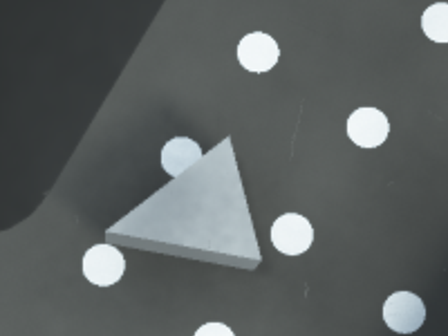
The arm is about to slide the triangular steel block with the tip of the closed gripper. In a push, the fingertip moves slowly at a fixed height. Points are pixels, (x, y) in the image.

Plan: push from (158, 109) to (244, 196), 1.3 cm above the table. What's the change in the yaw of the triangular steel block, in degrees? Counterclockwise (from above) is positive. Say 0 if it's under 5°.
-55
